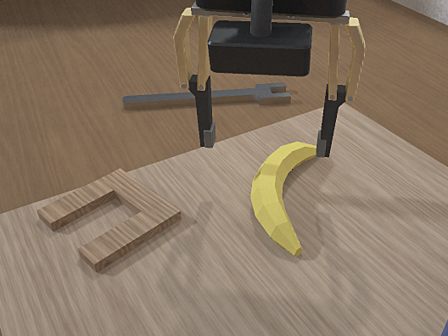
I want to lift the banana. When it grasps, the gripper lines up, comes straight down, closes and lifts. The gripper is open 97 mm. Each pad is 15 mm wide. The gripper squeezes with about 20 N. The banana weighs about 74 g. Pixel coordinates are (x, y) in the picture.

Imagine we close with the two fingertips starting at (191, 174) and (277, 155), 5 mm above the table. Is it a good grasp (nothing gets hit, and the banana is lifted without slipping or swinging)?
No.
